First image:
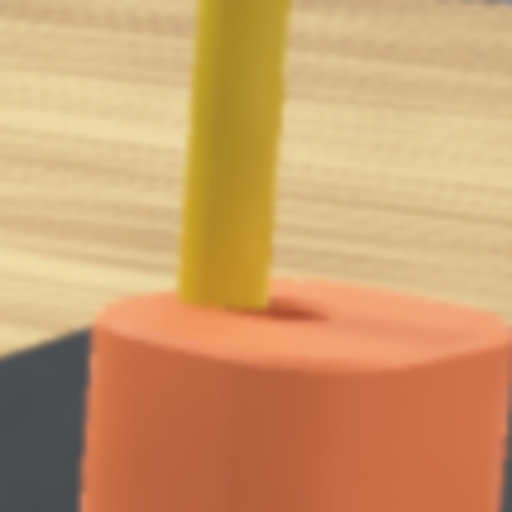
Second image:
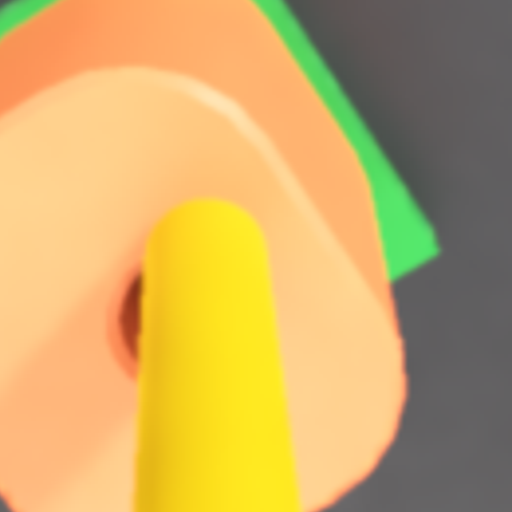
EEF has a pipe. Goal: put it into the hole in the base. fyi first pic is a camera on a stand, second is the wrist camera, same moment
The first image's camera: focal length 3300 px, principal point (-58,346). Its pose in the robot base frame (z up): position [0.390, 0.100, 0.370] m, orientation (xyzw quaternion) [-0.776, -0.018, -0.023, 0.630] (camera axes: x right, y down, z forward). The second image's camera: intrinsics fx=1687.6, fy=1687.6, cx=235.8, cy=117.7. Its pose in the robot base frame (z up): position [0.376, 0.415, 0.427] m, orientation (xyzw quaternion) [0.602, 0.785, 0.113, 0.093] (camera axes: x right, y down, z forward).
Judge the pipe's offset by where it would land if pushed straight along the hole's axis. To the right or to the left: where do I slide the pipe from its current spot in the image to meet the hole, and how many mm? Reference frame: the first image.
To the right, 6.0 mm
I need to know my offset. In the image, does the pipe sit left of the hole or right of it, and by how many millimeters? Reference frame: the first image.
Left of it, 6.0 mm
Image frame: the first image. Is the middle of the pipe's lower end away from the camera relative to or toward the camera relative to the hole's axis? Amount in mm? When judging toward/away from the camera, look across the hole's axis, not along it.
toward, 0.8 mm
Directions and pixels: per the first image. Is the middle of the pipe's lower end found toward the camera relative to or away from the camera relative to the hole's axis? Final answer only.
toward
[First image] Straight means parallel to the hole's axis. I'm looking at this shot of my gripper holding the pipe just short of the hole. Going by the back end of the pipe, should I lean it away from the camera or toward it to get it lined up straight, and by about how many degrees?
Toward the camera, 3°
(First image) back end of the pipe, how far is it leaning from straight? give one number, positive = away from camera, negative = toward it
+3°
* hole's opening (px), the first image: (281,308)
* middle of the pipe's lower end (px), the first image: (222,301)
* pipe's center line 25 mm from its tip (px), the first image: (240,51)
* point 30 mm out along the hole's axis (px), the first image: (306,9)
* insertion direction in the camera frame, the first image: [-0.06, 0.98, 0.20]
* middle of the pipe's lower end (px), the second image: (206,255)
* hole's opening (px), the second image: (188,325)
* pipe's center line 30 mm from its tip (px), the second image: (214,450)
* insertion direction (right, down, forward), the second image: [0.01, -0.29, 0.96]
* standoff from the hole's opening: 0.4 mm
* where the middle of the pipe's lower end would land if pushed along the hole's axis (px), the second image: (206,254)
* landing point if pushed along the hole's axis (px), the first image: (221,305)
